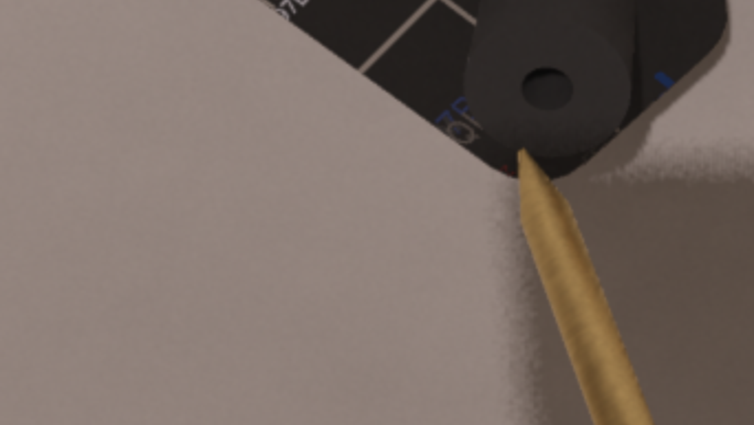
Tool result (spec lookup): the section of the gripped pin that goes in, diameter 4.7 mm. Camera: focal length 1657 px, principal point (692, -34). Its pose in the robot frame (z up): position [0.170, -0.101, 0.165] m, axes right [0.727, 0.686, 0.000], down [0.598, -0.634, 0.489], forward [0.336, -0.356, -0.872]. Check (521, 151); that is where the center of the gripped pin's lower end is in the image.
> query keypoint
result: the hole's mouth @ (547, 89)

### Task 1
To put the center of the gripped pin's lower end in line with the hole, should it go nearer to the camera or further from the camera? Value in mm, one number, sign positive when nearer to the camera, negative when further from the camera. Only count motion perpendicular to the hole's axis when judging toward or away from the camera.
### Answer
0.3
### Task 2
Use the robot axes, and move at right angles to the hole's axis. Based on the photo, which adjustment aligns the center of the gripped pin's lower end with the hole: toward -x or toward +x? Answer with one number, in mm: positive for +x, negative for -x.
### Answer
1.1
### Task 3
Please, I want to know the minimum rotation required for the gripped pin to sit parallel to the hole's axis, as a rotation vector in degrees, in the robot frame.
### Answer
[-1, -31, 0]
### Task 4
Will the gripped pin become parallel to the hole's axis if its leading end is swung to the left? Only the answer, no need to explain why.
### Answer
No
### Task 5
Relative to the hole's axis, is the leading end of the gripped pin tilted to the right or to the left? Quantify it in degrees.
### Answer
Left, 25°
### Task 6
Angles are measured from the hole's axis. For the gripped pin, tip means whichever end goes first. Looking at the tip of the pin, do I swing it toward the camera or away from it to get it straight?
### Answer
Away
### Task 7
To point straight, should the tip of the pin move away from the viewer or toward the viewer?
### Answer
away
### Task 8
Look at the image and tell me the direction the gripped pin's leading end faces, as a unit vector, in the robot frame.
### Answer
[-0.52, 0.02, -0.86]
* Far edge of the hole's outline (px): (544, 110)
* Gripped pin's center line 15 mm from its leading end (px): (574, 289)
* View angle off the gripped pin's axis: 59°
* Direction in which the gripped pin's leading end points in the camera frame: [-0.36, -0.74, 0.57]
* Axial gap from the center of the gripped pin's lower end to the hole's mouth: 10.3 mm
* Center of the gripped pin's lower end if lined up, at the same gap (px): (538, 150)
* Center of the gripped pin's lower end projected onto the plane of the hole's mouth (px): (531, 89)
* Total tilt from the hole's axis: 31°
